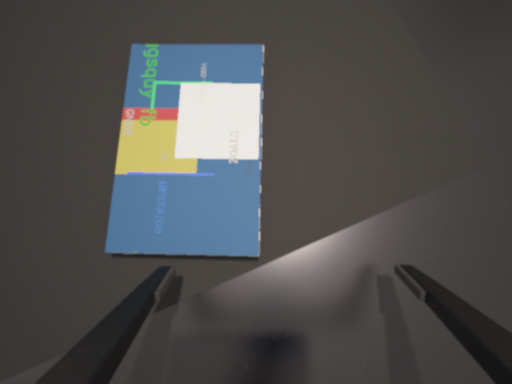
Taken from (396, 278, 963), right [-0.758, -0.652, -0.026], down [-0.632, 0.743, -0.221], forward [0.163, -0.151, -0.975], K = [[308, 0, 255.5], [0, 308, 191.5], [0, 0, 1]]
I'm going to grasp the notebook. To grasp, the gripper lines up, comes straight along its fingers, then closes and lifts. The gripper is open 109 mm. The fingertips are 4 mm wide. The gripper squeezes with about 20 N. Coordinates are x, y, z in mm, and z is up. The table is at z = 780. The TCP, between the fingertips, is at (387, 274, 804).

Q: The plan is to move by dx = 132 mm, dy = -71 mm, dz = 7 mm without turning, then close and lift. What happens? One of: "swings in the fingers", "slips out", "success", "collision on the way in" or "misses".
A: misses

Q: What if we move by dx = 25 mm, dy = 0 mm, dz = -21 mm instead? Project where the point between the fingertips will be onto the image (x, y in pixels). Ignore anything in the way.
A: (248, 238)
